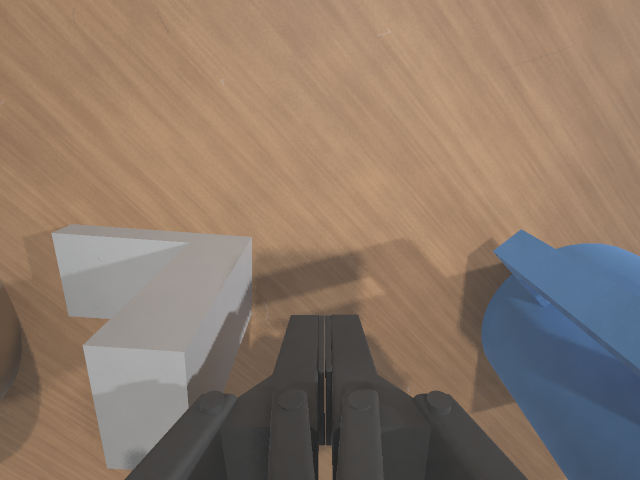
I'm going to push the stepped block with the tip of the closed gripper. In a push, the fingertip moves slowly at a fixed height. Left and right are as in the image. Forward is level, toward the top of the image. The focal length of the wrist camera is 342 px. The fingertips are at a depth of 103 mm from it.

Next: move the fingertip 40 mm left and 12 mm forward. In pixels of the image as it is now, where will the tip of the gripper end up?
(187, 312)

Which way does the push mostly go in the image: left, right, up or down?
left

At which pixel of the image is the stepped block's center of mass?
(177, 308)

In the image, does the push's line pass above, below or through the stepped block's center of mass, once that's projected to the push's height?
Above it

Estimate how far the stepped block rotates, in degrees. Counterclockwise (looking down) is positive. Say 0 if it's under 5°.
6

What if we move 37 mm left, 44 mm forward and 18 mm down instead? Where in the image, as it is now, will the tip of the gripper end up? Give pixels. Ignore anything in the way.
(205, 192)

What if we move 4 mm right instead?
(338, 348)

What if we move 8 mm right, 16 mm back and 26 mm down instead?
(344, 340)
